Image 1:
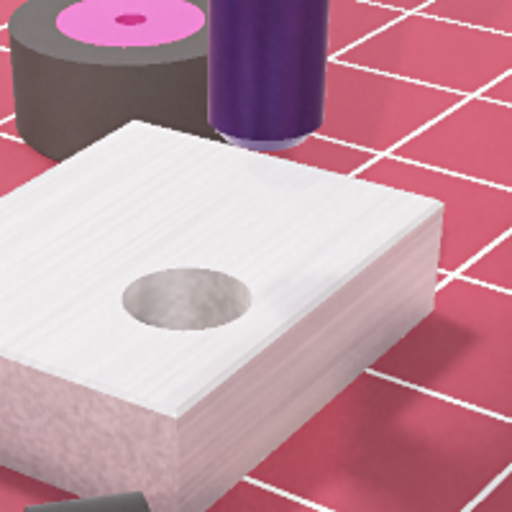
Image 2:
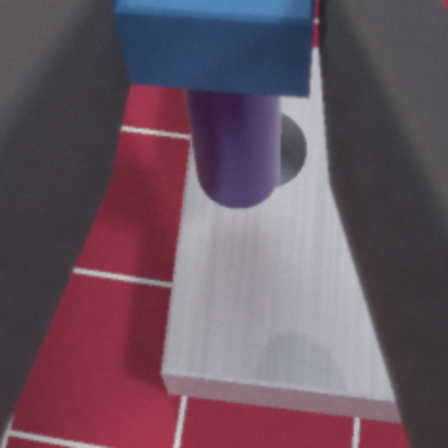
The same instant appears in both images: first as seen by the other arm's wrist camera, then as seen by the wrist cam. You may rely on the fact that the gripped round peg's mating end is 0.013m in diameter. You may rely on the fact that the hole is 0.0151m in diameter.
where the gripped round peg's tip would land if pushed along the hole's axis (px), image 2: (241, 210)
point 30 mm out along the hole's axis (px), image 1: (185, 32)
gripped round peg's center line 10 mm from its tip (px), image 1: (267, 43)
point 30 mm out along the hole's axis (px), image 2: (262, 66)
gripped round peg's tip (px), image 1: (265, 134)
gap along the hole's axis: 15.9 mm
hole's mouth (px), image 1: (186, 298)
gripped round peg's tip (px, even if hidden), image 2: (238, 173)
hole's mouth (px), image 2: (263, 148)
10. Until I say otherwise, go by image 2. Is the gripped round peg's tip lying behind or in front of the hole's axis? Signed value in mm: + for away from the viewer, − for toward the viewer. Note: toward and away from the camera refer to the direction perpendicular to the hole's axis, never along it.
-11.2
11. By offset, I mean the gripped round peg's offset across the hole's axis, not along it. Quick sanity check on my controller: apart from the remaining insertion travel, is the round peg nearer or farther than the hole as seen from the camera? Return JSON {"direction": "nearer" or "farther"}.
{"direction": "nearer"}
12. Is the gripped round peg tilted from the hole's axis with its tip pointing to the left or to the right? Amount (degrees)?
0.0°
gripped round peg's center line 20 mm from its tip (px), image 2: (234, 118)
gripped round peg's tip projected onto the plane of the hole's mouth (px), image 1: (261, 264)
